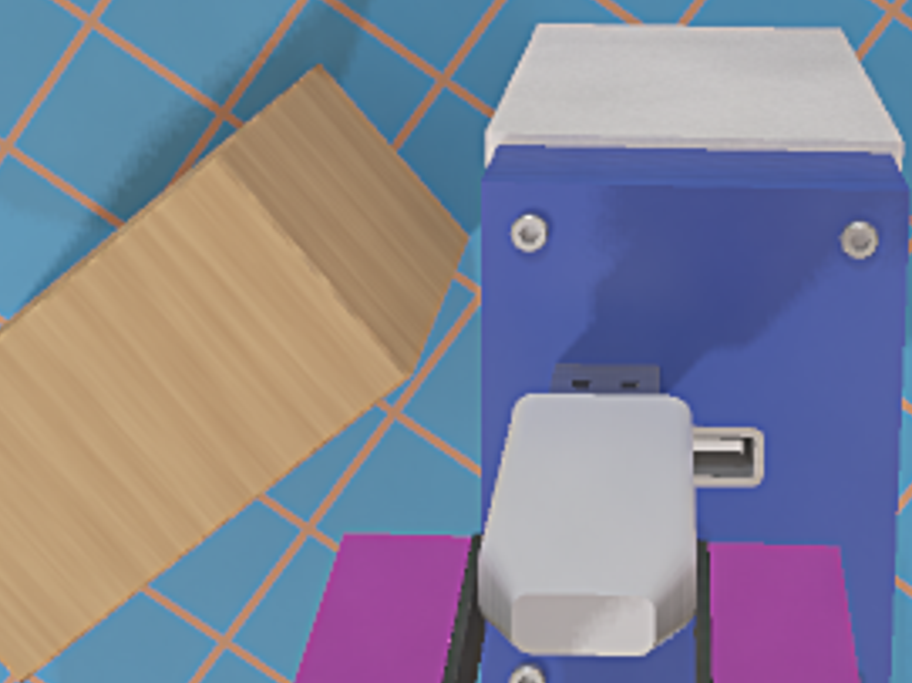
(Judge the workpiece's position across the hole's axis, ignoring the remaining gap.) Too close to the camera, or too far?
Too close.
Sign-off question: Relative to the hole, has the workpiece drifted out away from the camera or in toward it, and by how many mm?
In toward the camera, 8 mm
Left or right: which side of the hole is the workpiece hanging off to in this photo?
left
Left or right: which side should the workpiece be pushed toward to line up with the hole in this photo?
right
